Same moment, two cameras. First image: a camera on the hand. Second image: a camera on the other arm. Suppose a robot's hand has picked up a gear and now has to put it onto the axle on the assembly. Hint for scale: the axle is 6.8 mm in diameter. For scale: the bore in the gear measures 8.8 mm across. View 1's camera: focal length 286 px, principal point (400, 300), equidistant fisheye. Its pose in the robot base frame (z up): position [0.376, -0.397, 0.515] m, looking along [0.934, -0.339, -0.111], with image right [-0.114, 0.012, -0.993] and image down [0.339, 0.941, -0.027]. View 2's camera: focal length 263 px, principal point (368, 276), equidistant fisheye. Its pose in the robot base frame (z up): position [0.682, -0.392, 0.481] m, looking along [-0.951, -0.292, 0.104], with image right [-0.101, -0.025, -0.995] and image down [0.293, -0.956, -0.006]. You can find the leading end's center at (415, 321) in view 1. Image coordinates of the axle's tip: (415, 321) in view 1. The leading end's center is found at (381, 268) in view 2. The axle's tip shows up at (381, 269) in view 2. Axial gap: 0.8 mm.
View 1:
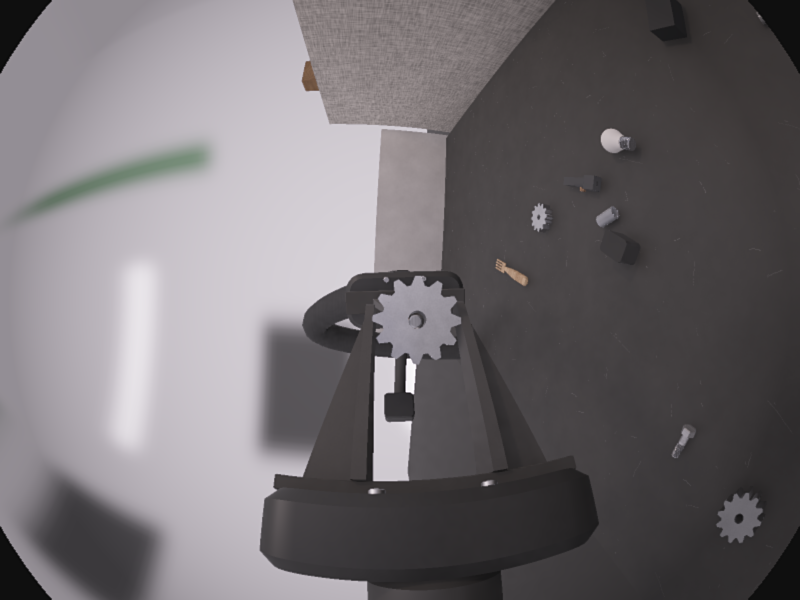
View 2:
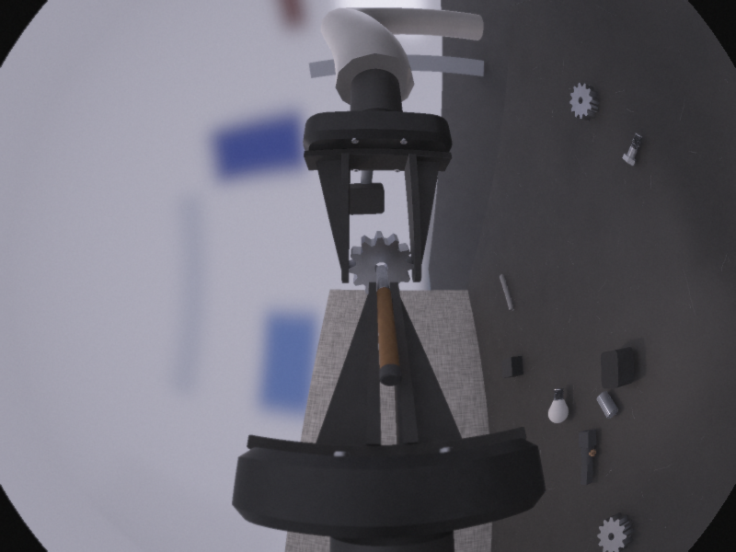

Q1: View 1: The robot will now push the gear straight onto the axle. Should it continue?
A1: Yes. It's lined up and straight, so guide it straight on.

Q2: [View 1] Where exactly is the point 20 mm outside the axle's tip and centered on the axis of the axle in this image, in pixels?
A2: (419, 319)

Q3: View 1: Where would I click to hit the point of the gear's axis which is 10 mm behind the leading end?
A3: (416, 320)

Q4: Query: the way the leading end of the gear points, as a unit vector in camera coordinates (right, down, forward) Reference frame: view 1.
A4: [0.00, 0.14, 0.99]

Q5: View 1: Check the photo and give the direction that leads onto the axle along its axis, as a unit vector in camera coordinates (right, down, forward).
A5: [-0.02, 0.11, 0.99]

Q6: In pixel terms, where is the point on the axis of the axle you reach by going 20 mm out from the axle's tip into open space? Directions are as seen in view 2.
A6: (380, 255)

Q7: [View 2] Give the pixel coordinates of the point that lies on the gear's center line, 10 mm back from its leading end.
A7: (380, 261)

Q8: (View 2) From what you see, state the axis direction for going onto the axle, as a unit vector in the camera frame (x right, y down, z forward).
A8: [0.00, 0.51, -0.86]

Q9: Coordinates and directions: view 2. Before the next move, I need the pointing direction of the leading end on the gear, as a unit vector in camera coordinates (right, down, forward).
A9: [0.02, 0.48, -0.87]

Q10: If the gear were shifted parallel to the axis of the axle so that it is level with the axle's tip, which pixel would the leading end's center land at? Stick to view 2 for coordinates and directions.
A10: (381, 269)

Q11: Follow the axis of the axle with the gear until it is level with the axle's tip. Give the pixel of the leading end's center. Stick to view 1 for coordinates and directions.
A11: (415, 321)

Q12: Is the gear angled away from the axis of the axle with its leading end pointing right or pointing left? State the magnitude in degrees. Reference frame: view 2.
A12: 1° right

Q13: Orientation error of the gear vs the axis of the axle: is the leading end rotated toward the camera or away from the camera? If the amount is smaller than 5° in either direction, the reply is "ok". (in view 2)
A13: ok

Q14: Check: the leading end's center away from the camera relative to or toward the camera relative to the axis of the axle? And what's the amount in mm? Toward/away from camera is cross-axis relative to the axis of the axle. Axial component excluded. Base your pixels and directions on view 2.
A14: 0.0 mm
